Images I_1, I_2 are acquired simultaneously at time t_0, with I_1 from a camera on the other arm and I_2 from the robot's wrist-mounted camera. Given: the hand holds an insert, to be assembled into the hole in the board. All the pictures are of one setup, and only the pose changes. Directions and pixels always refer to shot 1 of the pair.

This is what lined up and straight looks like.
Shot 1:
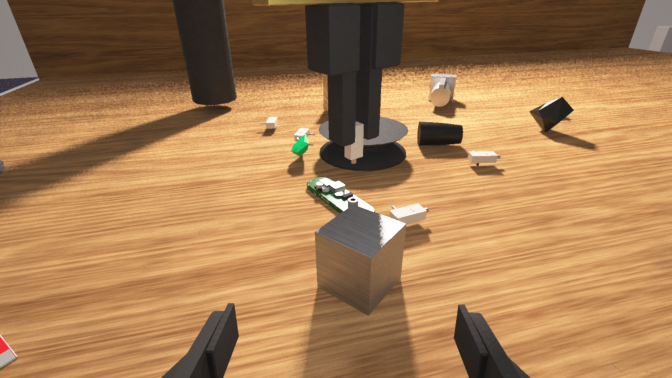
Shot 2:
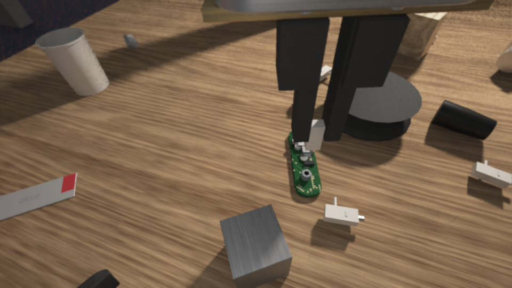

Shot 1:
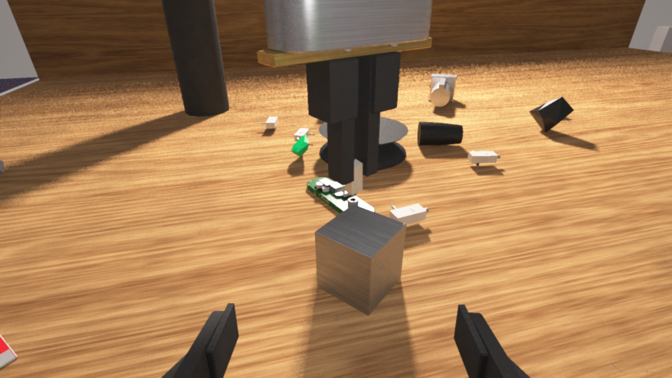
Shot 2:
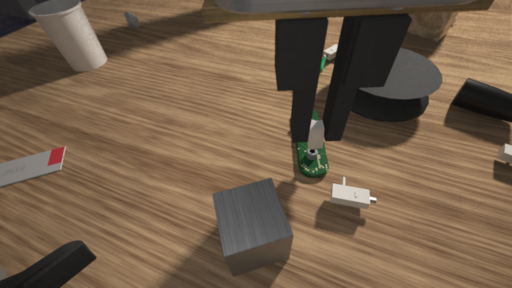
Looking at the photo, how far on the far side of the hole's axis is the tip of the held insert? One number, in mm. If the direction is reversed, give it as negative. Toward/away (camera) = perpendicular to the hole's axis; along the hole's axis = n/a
+1.1
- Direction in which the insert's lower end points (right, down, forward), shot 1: [0.05, 0.78, 0.62]

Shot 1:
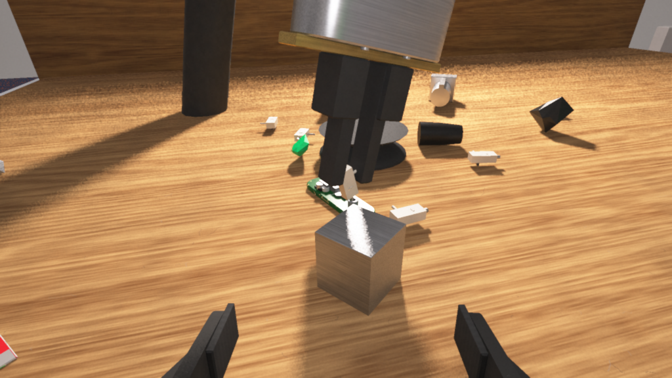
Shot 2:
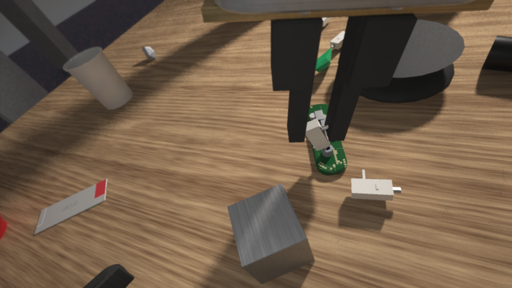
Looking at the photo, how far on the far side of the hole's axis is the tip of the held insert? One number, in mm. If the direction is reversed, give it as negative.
-1.5
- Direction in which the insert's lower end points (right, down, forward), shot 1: [0.23, 0.76, 0.60]
